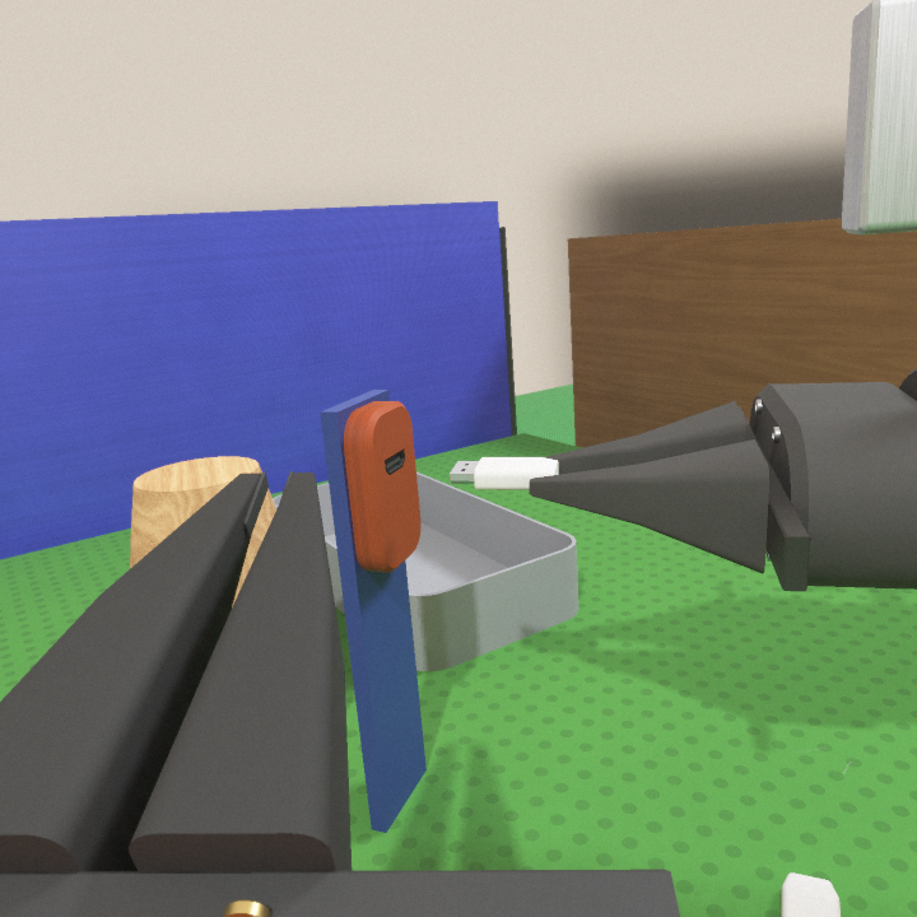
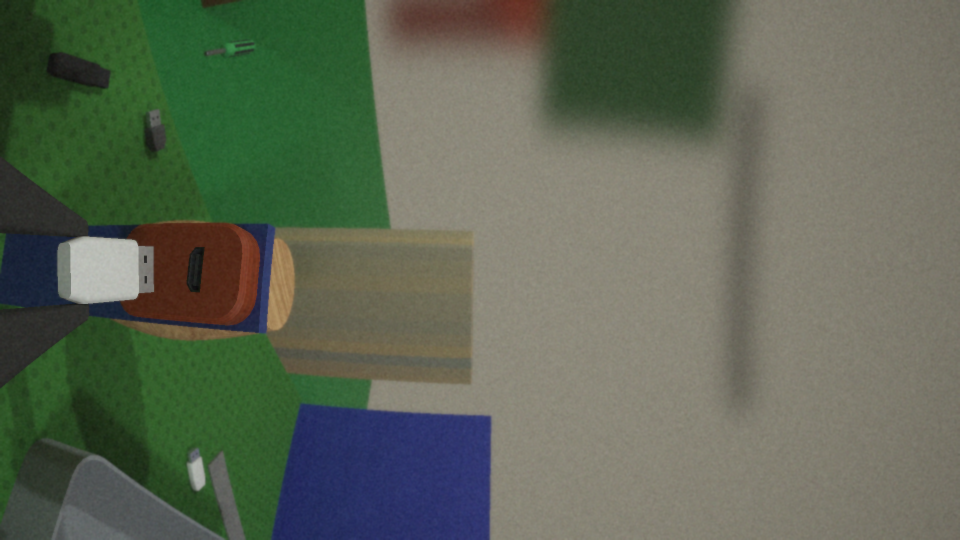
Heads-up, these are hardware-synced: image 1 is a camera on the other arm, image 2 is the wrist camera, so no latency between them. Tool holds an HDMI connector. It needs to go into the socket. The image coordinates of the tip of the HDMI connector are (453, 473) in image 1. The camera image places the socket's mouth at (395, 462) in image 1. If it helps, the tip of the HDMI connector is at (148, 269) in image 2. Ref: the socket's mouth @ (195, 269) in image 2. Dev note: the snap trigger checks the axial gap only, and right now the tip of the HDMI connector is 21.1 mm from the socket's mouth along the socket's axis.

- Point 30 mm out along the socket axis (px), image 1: (472, 465)
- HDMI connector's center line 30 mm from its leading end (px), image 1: (537, 473)
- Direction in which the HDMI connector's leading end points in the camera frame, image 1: [-0.98, 0.00, 0.21]
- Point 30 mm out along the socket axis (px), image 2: (142, 253)
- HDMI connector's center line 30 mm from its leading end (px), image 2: (81, 270)
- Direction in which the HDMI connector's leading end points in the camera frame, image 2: [0.02, -0.01, 1.00]
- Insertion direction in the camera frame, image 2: [0.00, 0.16, 0.99]
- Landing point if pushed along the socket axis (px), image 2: (184, 278)
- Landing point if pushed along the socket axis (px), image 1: (400, 470)

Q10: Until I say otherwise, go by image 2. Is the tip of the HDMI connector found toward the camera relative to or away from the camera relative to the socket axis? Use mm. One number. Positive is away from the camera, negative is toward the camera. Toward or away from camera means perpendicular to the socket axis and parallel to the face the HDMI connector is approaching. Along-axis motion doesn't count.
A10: 3.5

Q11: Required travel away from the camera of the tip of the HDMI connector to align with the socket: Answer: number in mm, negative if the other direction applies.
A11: -3.5

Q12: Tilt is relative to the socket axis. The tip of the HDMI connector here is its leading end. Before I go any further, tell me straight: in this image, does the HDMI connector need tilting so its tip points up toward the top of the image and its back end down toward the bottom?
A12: No
